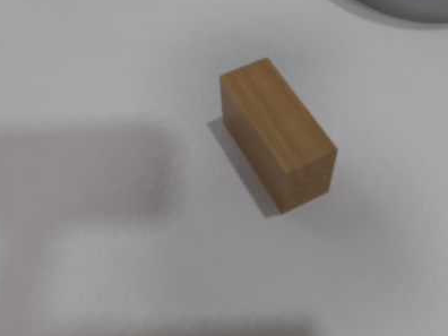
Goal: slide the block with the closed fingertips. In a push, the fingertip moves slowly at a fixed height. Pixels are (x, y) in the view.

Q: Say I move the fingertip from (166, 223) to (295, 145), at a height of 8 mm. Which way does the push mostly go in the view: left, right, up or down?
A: right

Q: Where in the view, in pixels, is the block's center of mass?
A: (274, 134)

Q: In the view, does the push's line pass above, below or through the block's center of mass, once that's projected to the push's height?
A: Below it

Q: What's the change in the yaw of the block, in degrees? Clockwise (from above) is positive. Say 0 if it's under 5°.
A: -28
